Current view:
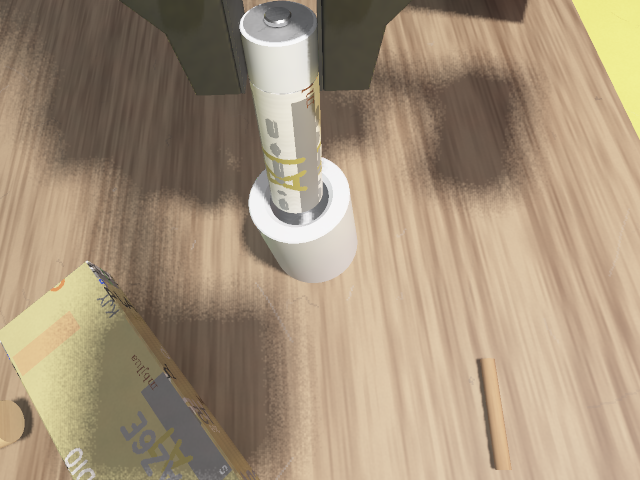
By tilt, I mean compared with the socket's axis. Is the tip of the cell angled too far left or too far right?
Too far left
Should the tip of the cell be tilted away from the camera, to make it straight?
Yes
